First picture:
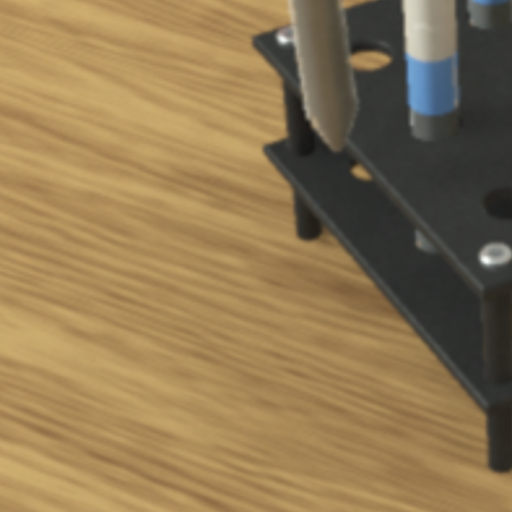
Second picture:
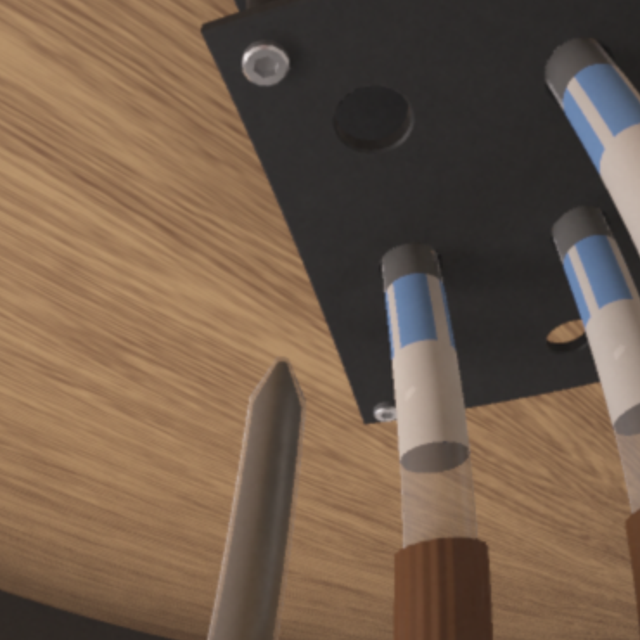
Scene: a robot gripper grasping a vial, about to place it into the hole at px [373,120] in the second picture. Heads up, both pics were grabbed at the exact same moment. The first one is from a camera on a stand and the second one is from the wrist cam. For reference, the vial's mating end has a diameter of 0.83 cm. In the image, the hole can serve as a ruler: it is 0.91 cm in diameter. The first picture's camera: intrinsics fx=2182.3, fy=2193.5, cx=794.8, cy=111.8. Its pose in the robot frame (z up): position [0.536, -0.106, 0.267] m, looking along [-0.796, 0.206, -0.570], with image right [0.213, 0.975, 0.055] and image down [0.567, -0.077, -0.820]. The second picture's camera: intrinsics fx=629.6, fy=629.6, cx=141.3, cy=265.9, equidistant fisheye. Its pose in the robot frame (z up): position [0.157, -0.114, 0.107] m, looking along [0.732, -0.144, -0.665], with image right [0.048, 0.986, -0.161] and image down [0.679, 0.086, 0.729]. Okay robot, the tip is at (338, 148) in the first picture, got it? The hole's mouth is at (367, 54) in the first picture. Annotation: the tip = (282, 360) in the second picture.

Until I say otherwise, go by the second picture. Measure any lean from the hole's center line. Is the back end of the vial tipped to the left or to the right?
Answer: left
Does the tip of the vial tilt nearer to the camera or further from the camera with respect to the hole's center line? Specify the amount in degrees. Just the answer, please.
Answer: Further, 1.3 degrees
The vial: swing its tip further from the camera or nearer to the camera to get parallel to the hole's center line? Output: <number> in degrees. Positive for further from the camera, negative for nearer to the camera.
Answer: -1.3
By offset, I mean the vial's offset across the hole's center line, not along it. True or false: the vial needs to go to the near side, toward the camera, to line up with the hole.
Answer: True
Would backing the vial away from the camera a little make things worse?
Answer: Yes
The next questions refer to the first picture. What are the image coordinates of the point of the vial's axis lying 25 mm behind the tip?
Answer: (318, 19)
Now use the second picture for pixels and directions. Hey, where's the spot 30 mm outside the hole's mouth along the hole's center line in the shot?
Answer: (410, 327)
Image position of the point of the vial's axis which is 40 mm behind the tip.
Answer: (245, 625)
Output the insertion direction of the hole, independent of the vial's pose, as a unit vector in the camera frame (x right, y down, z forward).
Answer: [0.16, -0.73, 0.67]
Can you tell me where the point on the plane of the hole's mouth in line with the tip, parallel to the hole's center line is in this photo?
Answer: (283, 322)
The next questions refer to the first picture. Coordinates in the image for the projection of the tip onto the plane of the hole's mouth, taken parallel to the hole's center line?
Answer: (341, 183)
